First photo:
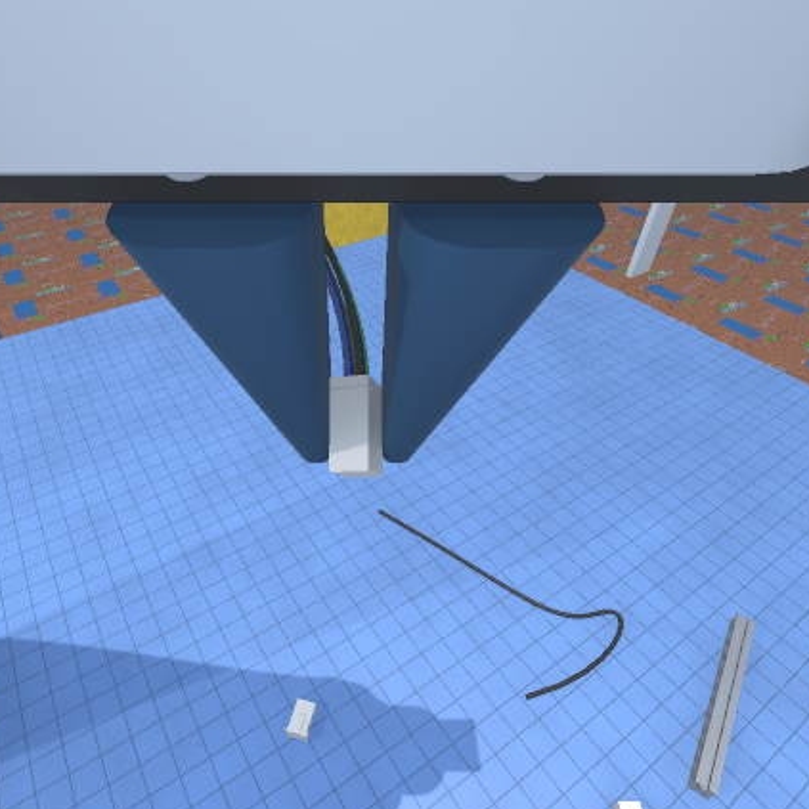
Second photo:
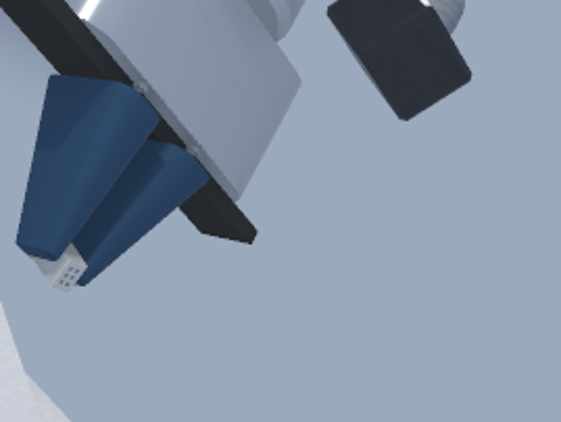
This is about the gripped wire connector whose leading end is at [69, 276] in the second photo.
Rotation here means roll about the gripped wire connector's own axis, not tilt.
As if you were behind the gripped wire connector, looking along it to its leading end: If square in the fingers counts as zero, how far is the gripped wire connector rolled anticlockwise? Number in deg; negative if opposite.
-18
